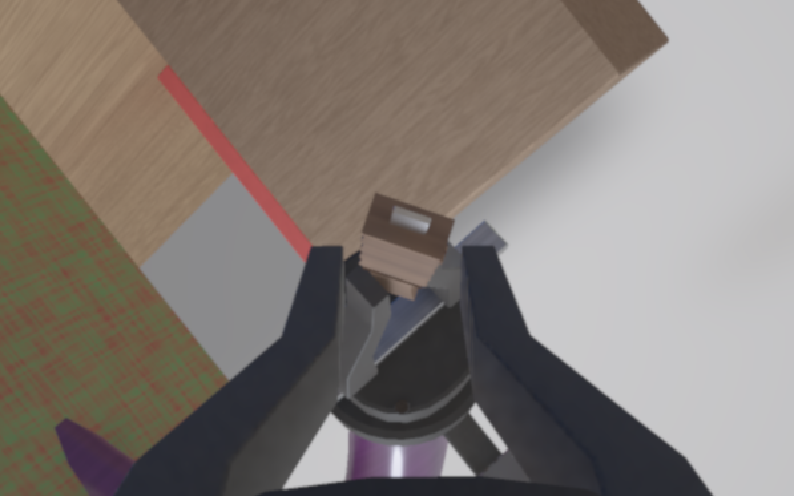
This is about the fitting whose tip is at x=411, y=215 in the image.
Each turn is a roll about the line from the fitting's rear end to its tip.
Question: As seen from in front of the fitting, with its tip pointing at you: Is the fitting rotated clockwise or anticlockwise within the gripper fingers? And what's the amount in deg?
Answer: anticlockwise, 29 degrees
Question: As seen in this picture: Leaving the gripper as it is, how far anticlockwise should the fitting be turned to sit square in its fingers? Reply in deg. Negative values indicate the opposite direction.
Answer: -29
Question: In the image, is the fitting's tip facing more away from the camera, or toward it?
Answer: toward
